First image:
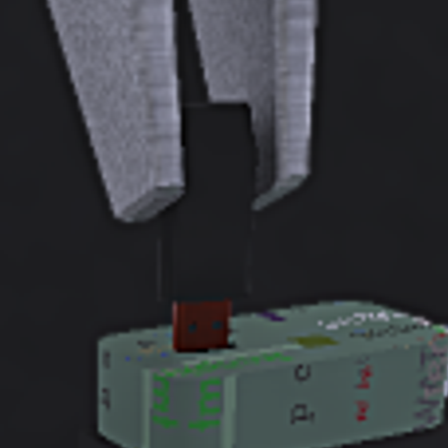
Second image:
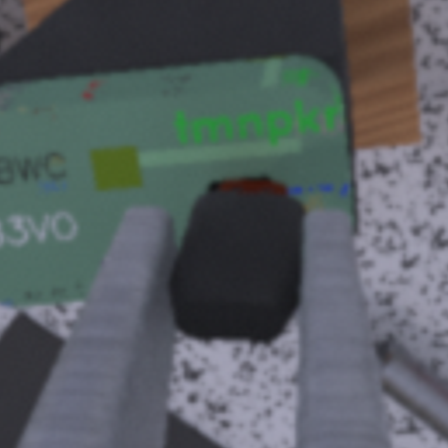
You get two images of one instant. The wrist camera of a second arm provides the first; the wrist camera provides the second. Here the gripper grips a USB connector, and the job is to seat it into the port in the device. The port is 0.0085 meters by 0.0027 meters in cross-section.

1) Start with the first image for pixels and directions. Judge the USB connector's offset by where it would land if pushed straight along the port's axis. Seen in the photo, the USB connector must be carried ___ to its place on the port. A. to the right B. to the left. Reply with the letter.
A
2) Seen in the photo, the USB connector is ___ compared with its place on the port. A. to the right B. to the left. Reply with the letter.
B
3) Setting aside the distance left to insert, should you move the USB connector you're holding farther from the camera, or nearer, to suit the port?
Farther
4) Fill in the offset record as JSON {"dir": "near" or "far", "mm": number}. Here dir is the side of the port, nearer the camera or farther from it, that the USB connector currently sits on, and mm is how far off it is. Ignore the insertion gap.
{"dir": "near", "mm": 0.8}
